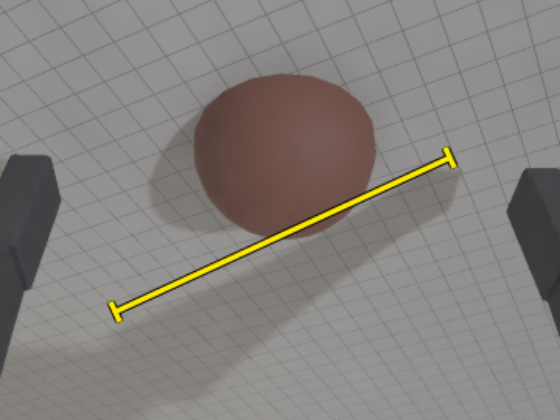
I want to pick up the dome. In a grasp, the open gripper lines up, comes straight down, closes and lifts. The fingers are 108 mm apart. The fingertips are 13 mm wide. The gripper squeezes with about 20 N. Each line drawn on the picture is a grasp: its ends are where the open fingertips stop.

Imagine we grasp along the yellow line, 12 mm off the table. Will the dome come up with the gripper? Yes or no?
No
